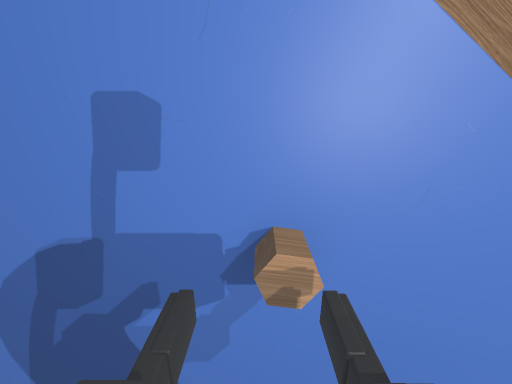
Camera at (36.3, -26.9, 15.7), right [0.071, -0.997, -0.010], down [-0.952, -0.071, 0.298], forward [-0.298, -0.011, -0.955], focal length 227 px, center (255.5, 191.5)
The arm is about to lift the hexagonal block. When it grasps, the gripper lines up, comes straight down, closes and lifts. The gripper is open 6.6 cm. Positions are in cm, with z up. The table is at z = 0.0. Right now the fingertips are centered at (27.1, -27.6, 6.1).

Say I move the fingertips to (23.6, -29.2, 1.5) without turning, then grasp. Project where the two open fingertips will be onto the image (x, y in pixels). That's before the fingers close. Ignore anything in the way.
(232, 297) and (319, 297)

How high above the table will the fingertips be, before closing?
1.5 cm

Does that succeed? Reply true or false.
false

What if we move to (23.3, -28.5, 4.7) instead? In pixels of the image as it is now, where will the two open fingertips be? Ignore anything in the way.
(216, 337) and (320, 338)

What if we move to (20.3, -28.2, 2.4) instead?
(217, 339) and (302, 339)

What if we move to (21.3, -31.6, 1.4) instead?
(261, 321) and (344, 321)

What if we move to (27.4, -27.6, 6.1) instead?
(195, 300) and (321, 301)

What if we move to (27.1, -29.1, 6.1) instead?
(224, 307) and (349, 308)

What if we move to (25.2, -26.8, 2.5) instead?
(198, 287) and (292, 288)

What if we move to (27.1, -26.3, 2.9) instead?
(188, 267) and (288, 268)
